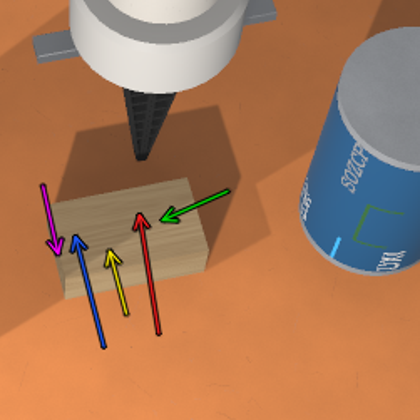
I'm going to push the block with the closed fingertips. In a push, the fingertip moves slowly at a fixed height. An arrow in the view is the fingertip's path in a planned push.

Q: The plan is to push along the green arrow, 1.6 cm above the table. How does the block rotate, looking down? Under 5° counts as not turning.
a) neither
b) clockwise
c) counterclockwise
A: a

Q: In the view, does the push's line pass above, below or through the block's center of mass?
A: Through it

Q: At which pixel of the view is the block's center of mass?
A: [126, 238]

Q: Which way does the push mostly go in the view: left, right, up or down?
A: left

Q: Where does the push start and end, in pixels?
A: From [228, 191] to [162, 220]
